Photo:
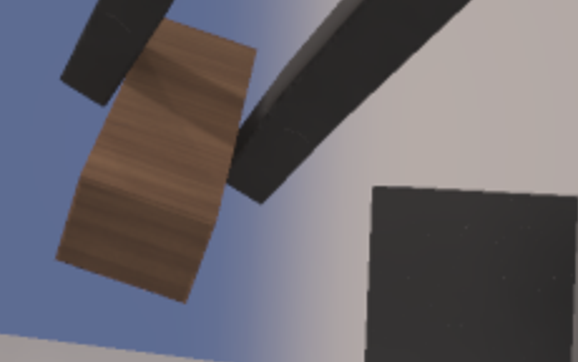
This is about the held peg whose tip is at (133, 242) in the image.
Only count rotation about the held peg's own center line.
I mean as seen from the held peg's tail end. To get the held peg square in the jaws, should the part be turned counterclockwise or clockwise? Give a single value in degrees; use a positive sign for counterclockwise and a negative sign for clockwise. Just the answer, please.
+15

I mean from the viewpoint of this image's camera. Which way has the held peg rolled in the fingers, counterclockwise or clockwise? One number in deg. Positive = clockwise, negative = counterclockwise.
-15

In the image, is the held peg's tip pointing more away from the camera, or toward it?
Toward

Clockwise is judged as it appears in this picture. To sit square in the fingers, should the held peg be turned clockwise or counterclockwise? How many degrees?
Clockwise, 15°

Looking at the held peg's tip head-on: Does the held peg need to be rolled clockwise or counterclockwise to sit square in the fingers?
Clockwise
